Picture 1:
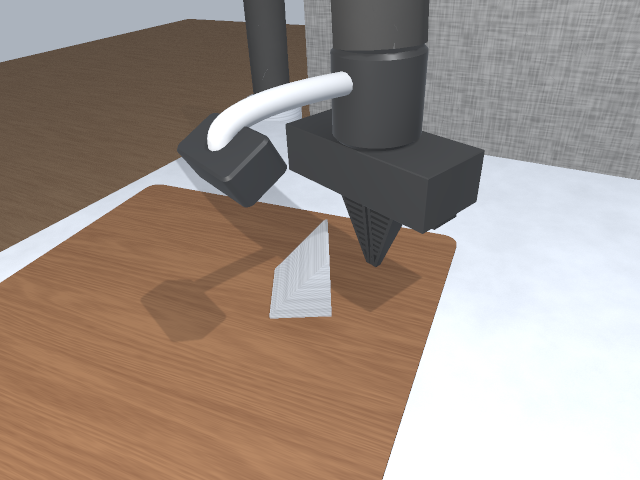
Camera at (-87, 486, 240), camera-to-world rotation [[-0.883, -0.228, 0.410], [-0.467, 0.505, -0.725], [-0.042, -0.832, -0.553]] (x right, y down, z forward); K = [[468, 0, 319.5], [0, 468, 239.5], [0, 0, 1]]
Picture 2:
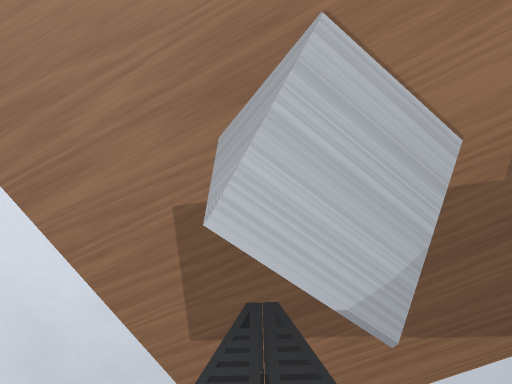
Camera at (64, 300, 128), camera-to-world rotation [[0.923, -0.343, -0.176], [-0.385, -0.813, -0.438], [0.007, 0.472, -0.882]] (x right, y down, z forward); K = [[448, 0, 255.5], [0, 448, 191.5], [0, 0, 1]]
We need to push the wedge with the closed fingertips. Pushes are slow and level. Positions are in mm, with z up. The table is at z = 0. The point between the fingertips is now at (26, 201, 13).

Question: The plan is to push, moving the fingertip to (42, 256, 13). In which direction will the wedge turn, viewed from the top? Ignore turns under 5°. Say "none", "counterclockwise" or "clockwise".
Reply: clockwise

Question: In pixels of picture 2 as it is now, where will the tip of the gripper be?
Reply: (240, 151)

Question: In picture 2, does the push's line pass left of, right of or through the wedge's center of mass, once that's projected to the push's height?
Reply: Left of it

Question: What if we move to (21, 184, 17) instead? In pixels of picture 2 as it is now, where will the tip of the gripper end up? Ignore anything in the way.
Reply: (266, 356)
